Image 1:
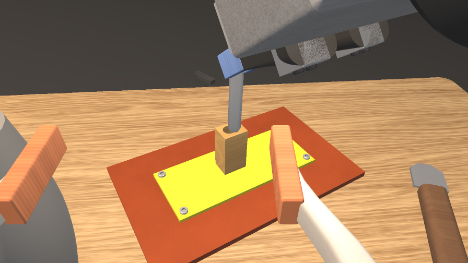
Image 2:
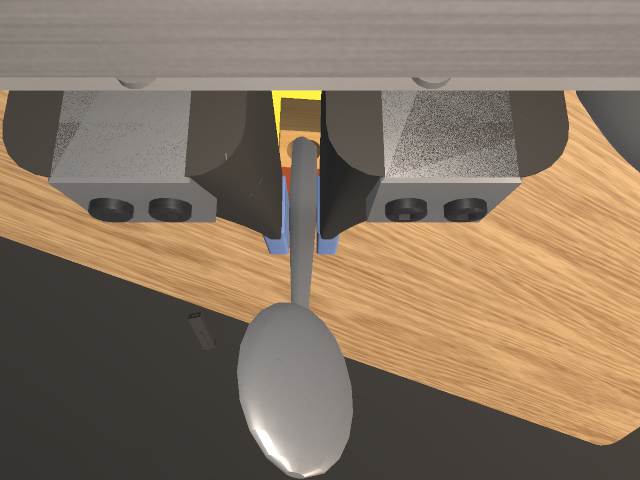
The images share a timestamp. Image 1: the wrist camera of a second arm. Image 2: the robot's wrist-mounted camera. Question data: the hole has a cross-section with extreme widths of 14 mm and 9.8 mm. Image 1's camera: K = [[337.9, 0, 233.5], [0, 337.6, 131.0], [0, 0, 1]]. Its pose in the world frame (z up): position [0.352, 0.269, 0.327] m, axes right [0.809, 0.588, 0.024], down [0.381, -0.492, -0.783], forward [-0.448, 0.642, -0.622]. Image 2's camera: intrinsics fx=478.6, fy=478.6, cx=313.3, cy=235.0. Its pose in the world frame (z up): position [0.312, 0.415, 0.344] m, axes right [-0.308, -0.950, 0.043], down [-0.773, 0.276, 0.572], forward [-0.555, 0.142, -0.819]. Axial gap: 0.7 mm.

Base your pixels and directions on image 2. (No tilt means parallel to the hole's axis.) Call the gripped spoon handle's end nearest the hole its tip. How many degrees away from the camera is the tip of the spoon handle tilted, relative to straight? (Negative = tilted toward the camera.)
-2°
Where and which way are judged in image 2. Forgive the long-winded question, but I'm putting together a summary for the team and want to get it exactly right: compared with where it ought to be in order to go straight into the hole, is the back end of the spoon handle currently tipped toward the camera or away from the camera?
Away
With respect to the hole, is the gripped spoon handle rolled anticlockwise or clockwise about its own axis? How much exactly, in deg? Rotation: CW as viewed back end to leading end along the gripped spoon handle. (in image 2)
clockwise, 26°
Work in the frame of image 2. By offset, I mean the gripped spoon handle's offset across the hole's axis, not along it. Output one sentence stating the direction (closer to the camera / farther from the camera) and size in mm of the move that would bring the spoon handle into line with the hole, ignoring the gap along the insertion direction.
Move it 4.1 mm farther from the camera.
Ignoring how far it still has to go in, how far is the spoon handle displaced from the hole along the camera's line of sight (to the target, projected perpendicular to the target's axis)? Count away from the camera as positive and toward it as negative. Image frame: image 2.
-4.1 mm
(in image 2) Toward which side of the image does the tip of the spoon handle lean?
Right
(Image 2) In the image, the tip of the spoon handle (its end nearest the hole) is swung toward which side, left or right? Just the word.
right
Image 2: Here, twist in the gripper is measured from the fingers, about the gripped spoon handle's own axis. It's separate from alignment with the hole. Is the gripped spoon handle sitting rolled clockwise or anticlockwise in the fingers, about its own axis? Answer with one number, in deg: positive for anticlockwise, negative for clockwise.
-31
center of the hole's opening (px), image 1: (231, 128)
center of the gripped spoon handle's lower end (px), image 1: (234, 131)
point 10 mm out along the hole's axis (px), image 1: (231, 118)
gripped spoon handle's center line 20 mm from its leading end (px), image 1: (235, 108)
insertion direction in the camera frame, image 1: [-0.02, 0.78, 0.62]
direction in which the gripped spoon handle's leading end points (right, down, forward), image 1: [-0.04, 0.81, 0.58]
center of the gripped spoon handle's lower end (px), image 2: (304, 141)
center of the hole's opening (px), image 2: (303, 150)
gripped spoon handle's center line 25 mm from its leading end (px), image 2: (304, 172)
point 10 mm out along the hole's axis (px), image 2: (304, 161)
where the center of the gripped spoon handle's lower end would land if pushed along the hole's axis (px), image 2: (304, 141)
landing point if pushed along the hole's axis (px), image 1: (234, 131)
